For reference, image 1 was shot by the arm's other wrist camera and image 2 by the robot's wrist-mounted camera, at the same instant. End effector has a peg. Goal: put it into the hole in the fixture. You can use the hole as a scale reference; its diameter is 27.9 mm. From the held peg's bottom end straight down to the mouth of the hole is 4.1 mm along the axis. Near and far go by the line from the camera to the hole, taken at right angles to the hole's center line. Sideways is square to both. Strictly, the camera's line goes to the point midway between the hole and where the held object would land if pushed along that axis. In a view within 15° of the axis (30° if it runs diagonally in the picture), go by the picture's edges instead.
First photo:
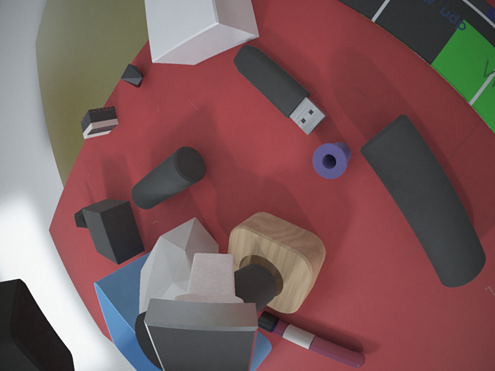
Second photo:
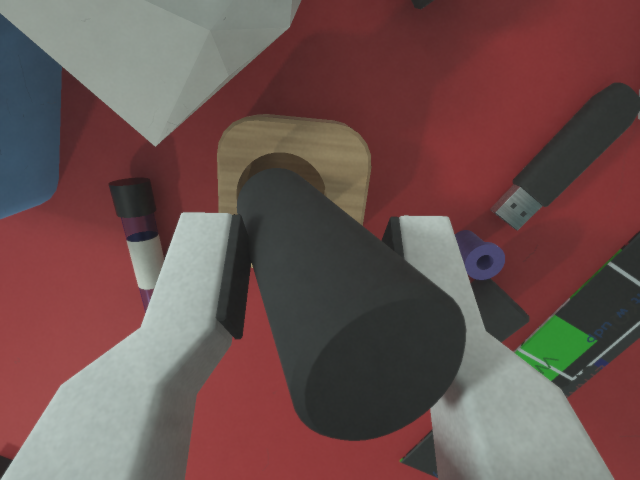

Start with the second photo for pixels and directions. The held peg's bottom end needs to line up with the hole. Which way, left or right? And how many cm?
0.08 cm right

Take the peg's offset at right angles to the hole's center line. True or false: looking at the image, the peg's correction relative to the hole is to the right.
True

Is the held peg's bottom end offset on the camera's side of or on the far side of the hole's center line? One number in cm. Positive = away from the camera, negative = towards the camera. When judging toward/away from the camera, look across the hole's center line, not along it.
0.16

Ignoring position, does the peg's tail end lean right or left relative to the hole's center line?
right

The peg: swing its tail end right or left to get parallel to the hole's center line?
left
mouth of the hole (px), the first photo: (260, 277)
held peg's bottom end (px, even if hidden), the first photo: (257, 283)
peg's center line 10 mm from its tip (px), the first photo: (248, 290)
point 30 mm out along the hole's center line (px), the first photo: (225, 311)
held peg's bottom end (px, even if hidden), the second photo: (275, 205)
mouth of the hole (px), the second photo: (281, 198)
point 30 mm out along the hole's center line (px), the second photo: (268, 234)
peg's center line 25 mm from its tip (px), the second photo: (296, 236)
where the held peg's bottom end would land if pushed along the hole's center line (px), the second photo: (277, 202)
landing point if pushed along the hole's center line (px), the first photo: (261, 279)
